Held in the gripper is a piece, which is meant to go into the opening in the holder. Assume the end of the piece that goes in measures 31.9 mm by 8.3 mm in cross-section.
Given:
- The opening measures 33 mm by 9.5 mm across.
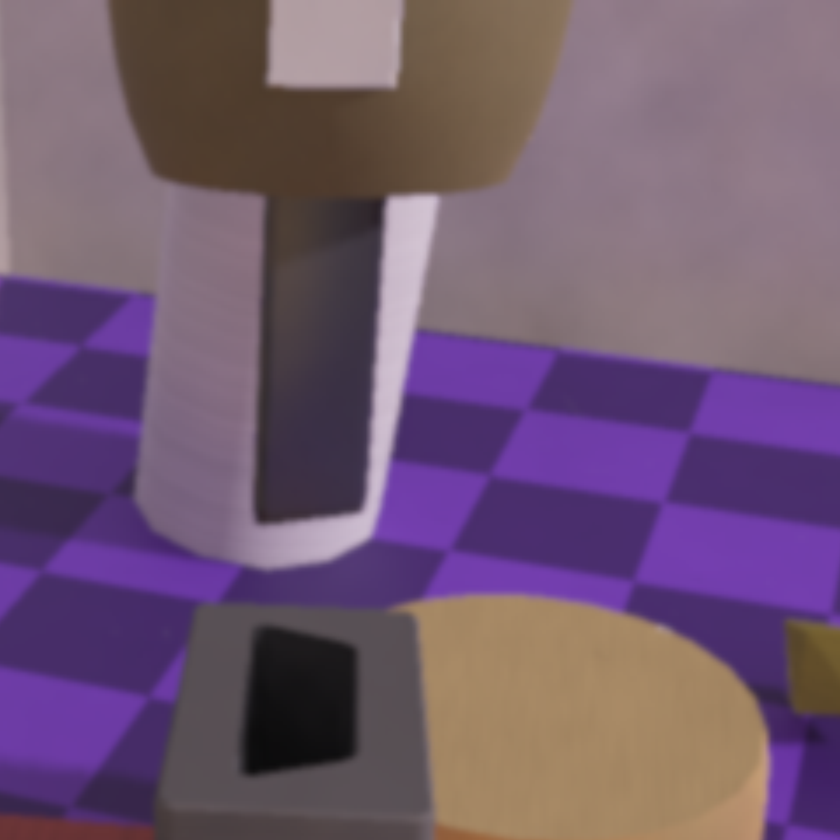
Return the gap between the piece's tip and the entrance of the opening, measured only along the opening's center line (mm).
19.2 mm
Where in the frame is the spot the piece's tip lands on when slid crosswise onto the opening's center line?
[312, 469]
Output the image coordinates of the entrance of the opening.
[300, 695]
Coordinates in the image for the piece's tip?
[312, 469]
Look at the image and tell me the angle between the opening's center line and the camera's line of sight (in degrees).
68°
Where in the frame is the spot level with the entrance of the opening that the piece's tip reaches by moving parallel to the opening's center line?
[300, 695]
